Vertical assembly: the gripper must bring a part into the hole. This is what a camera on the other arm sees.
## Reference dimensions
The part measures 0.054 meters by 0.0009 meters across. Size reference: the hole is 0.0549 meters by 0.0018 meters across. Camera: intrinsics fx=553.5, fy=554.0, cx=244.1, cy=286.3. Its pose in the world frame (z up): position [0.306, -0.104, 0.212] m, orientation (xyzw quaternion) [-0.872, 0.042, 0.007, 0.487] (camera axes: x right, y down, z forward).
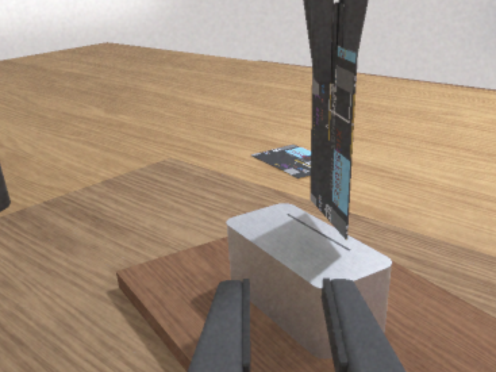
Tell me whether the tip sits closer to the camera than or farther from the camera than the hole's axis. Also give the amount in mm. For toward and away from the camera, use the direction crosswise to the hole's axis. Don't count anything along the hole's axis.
1.7 mm farther

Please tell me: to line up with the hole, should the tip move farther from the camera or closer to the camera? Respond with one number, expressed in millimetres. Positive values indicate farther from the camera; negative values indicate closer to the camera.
-1.7

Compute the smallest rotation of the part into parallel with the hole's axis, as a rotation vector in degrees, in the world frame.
[0, 0, 0]

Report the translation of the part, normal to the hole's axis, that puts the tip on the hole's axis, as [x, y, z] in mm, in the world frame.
[-5.8, -0.6, 0.0]

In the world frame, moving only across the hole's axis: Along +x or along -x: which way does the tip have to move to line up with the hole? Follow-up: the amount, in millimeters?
5.8 mm -x

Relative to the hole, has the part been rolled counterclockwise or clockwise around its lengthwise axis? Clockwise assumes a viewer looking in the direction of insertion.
clockwise

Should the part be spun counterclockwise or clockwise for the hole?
Counterclockwise
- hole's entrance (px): x=316, y=231
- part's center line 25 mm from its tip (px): x=328, y=173
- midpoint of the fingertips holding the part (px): x=333, y=82
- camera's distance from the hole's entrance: 30.2 cm
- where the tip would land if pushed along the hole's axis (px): x=327, y=229
